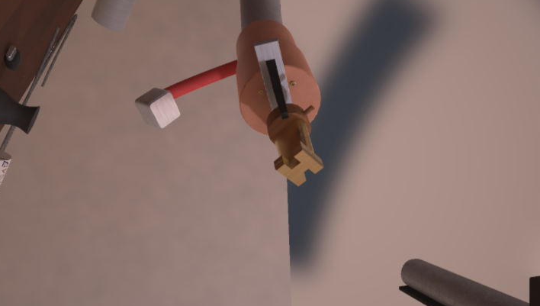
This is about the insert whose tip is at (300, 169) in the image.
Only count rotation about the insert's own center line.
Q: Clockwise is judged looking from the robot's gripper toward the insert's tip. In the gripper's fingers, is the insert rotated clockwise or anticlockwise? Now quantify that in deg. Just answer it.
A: clockwise, 30 degrees
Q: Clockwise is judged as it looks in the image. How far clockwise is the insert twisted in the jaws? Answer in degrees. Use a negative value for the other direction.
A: -30
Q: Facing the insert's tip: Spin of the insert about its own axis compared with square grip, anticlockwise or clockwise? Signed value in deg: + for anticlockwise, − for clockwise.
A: 30
